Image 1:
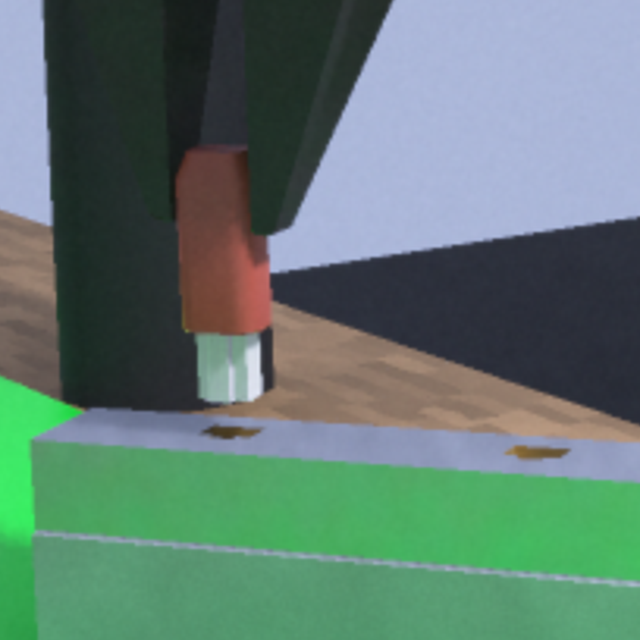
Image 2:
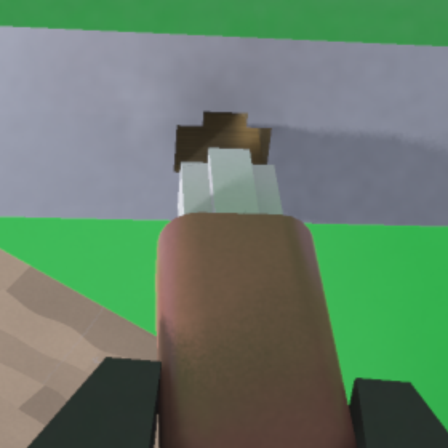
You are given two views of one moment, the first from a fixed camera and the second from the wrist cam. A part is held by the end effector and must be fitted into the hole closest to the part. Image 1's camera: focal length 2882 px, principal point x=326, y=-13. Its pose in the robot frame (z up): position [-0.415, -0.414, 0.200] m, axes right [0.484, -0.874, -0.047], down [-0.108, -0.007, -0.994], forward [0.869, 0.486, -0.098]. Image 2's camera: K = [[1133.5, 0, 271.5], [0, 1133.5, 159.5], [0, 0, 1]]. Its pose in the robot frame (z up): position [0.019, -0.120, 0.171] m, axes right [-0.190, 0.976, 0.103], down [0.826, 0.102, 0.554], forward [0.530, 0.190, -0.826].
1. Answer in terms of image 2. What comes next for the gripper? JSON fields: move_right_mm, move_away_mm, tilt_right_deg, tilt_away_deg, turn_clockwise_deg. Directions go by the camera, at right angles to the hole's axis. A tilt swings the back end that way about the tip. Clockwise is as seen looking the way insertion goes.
{"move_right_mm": 0.1, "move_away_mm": -0.2, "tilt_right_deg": 0, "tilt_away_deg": 0, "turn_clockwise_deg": 0}
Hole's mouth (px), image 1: x=231, y=431
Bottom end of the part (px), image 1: x=230, y=397
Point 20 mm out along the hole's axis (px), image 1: x=227, y=339
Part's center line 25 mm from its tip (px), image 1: x=225, y=281
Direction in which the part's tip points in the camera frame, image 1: [0.04, 0.99, 0.10]
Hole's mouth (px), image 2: x=222, y=150
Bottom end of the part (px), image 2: x=225, y=184
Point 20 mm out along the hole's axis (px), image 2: x=233, y=244
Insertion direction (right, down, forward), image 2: [-0.10, -0.55, 0.83]
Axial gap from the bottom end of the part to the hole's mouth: 7.4 mm
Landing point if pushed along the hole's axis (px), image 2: x=221, y=151
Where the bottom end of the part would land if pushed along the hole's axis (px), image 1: x=232, y=431
